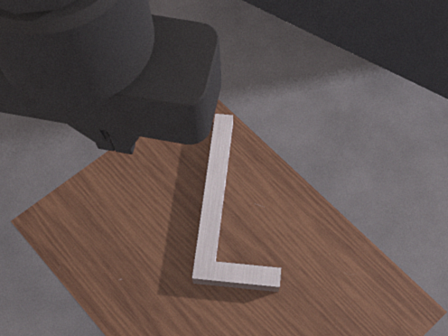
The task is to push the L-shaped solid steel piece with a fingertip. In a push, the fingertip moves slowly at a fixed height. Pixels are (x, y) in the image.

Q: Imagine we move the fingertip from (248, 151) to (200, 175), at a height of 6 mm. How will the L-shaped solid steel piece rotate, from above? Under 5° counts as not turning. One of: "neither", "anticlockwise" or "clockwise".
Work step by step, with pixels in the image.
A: In the image, it goes mostly left.
The center of mass is at (222, 215).
The push's line passes above the center of mass.
Pushing left, above the center of mass, turns it counterclockwise.
Answer: anticlockwise
